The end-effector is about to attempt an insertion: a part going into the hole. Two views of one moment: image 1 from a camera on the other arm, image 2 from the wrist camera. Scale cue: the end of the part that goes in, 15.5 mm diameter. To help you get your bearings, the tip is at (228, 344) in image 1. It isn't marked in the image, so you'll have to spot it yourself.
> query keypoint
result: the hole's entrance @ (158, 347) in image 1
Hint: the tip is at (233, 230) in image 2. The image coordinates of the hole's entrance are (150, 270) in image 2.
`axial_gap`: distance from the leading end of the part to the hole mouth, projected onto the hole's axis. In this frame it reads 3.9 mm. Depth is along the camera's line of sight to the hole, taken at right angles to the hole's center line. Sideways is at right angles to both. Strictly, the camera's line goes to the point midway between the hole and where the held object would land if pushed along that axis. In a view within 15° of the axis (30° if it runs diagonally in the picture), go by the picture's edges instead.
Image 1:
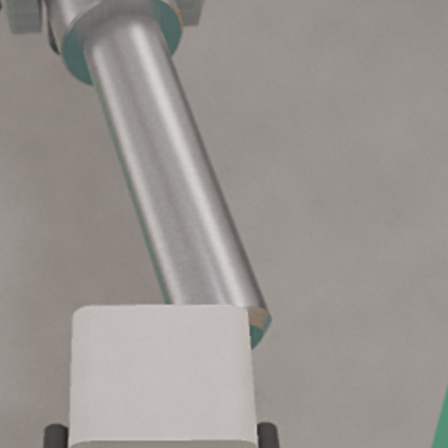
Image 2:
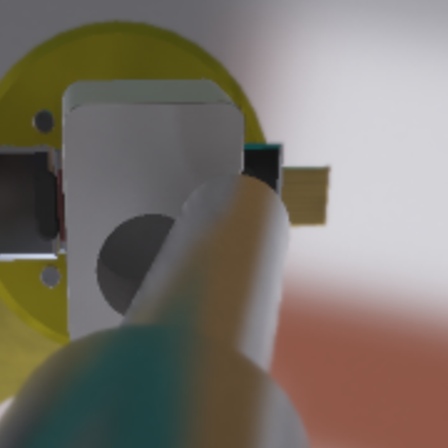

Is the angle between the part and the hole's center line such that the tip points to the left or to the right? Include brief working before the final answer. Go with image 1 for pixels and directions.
Tip at (228, 344)
50 mm back along its center line: (146, 111)
If it were straight, that would be at (213, 103)
The difference has a component of 67.1 px to the left
At about 5.48 px/mm, that's 67.1 / 5.48 = 12.2 mm
Its tail end leans asin(12.2 / 50) = 14° that way, so its tip points to the right
Answer: Right
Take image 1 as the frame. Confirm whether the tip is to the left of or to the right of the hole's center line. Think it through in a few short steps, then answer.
Tip at (228, 344), hole at (158, 347)
Gap along the axis ≈ 3.9 mm
Pushed straight in, it lands at (229, 366)
Its miss has a component of 70.7 px to the right
Scale that way ≈ 6.59 px/mm
Offset = 70.7 / 6.59 = 10.7 mm
Answer: Right
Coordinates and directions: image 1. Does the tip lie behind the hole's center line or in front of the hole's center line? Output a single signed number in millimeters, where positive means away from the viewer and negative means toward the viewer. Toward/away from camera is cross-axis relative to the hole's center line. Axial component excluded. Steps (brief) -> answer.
Image 1: tip at (228, 344), hole at (158, 347)
Image 2: tip at (233, 230), hole at (150, 270)
Let g be the gap along the axis, d the offset away from image 1's camera, and s the offset to the right in image 1
s ≈ 10.7 mm
In image 1 it looks 0.2 mm out along the axis: 0.88 g - 0.47 d + 0.02 s = 0.2
In image 2 it looks -2.0 mm out along the axis: 0.32 g - 0.9 d + 0.31 s = -2.0
Solving: g = 3.9 mm, d = 7.3 mm
Answer: 7.3
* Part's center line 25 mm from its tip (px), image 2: (214, 290)
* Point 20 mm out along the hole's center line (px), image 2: (162, 320)
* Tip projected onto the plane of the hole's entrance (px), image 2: (229, 222)
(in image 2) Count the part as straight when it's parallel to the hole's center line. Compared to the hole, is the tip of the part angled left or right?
Right.
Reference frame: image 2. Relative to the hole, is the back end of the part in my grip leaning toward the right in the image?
No
